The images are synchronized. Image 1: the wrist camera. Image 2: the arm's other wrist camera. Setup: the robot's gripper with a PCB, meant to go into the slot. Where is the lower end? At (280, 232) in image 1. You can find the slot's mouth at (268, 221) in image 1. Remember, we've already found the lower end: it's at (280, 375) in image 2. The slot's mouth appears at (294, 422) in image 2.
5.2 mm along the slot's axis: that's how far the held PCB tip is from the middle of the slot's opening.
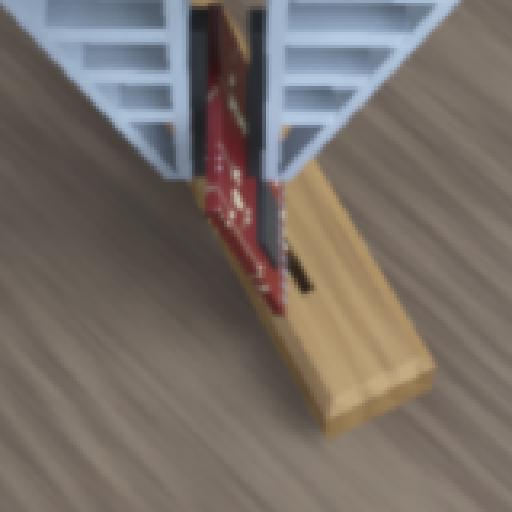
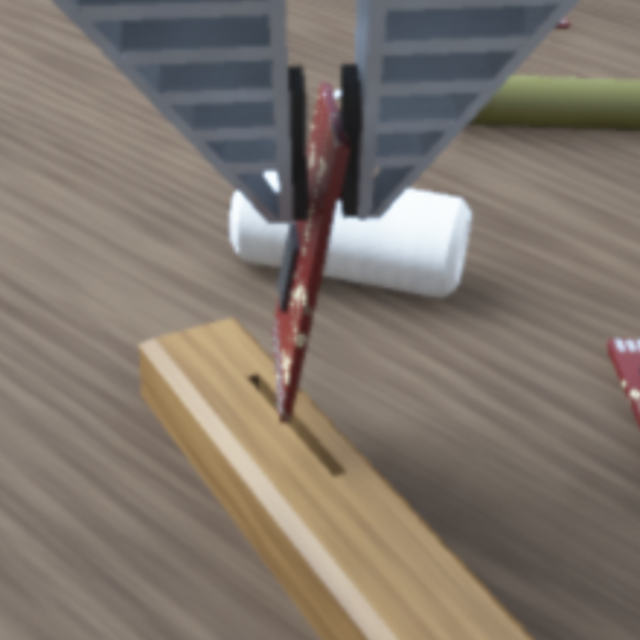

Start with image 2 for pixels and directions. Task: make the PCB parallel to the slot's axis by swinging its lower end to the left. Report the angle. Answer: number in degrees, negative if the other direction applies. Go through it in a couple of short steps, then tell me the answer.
Lower end at (280, 375)
30 mm back along its center line: (320, 180)
If it were straight, that would be at (287, 184)
The difference has a component of 32.4 px to the right
At about 7.76 px/mm, that's 32.4 / 7.76 = 4.2 mm
Its tail end leans asin(4.2 / 30) = 8° that way, so its lower end points to the left
Final answer: -8

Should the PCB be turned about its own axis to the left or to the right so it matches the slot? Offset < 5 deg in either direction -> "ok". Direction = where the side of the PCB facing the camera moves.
Right

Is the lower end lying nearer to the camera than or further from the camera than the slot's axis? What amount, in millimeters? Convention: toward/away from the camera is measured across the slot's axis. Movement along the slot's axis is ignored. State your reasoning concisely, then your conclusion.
Image 2: lower end at (280, 375), slot at (294, 422)
Image 1: lower end at (280, 232), slot at (268, 221)
Let g be the gap along the axis, d the offset away from image 2's camera, and s the offset to the right in image 2
s ≈ -2.2 mm
In image 2 it looks 6.7 mm out along the axis: 0.79 g + 0.62 d + 0.01 s = 6.7
In image 1 it looks -1.7 mm out along the axis: 0.45 g - 0.88 d + 0.16 s = -1.7
Solving: g = 5.2 mm, d = 4.2 mm
Final answer: Further, 4.2 mm

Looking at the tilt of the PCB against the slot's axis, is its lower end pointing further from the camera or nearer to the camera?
Nearer
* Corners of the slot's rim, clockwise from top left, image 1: (224, 156), (236, 150), (315, 289), (302, 296)
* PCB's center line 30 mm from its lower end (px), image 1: (231, 139)
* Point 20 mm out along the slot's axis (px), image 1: (260, 152)
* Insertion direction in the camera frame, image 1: [0.07, 0.32, 0.94]
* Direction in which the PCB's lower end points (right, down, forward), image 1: [0.21, 0.24, 0.95]
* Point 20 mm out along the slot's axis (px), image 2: (299, 304)
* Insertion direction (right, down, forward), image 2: [-0.07, 0.79, 0.60]
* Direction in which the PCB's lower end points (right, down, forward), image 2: [-0.21, 0.83, 0.52]
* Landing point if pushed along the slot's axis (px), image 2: (279, 404)
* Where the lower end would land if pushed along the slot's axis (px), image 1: (281, 248)

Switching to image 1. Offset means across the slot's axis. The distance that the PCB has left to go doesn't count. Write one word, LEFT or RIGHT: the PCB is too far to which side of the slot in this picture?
RIGHT

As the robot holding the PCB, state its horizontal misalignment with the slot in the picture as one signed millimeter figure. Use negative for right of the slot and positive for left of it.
-1.5 mm

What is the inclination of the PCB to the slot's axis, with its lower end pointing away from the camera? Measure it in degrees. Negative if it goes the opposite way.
4

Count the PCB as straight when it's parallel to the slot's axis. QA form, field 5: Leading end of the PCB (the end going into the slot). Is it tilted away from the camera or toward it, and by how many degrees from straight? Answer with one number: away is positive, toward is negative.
4°
